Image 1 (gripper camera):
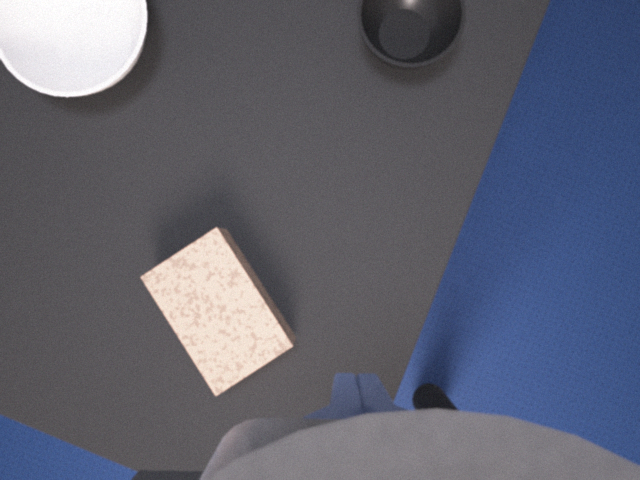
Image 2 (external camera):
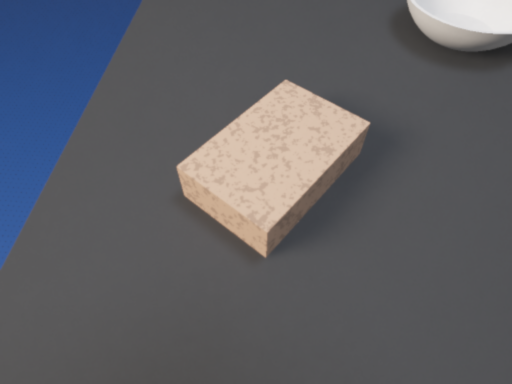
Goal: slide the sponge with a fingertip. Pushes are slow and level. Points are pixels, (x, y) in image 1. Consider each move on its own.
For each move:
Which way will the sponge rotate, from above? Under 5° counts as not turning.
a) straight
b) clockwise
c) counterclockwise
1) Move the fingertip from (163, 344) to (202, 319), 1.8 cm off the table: a
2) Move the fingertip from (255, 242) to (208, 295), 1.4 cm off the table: c
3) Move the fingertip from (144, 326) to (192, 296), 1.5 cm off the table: b
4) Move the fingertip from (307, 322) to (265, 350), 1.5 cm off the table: b
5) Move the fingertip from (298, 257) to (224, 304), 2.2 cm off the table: a
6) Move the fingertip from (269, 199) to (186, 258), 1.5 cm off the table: c
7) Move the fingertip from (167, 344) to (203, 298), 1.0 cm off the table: b
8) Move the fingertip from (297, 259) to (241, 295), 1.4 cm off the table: a
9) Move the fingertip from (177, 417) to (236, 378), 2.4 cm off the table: c
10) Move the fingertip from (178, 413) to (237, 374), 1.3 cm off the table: c
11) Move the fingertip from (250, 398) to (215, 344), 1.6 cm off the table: b
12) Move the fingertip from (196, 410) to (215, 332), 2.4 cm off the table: c
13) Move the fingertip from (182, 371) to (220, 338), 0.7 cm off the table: c
